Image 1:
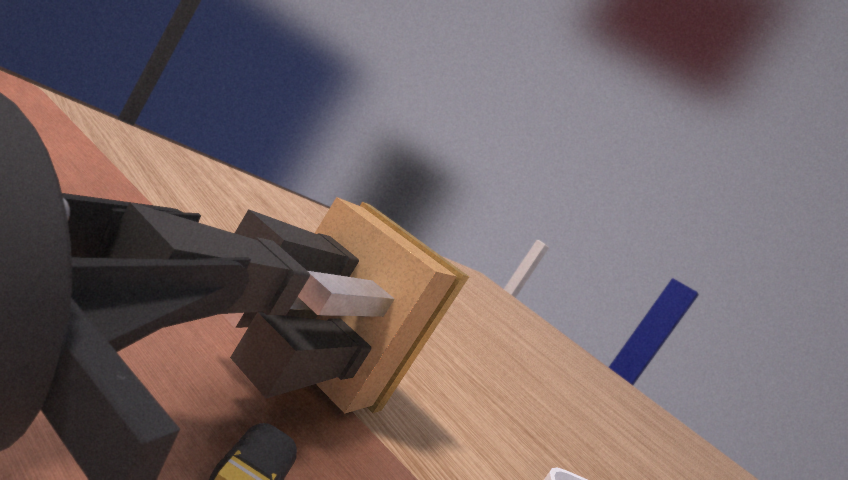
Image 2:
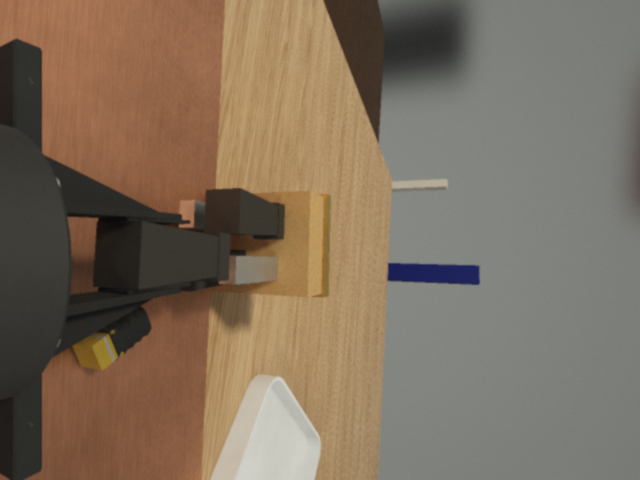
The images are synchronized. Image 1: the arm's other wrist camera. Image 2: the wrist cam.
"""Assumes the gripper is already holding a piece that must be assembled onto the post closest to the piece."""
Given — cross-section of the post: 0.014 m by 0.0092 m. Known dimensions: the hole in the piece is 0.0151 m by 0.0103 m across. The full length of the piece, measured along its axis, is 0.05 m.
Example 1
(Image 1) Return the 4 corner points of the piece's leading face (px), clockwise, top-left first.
(272,239), (311,274), (285,316), (248,279)
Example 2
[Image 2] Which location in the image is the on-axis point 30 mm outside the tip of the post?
(183,271)
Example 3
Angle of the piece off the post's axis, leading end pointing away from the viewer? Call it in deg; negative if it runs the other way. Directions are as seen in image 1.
0
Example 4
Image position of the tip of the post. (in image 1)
(311,292)
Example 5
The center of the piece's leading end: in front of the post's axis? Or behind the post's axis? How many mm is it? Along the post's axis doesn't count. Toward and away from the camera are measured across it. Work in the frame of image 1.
Behind, 5 mm
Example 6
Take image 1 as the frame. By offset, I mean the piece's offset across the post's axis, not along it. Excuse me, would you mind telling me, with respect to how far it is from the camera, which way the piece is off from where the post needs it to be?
Too far from the camera
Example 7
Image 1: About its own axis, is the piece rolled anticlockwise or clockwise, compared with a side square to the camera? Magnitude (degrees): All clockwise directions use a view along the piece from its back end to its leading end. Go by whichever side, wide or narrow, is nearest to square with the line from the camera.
Clockwise, 29°
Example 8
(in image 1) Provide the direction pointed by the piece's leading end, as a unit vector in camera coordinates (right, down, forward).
[0.43, 0.15, 0.89]
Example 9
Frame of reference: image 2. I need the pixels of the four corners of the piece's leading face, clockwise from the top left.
(200,233), (231,233), (229,280), (198,279)
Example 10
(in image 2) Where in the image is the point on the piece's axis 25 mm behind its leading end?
(174,255)
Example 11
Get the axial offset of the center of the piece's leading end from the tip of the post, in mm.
12 mm
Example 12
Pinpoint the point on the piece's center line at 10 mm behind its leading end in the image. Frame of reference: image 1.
(256,274)
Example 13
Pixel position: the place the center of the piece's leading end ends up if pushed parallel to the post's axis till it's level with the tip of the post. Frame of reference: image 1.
(301,280)
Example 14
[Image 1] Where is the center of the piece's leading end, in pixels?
(278,277)
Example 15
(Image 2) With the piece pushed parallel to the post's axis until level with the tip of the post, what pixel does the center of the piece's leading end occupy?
(229,256)
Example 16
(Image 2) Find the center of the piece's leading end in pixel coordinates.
(214,256)
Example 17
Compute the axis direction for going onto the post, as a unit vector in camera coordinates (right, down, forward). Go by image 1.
[0.43, 0.15, 0.89]
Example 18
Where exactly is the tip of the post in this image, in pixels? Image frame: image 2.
(227,269)
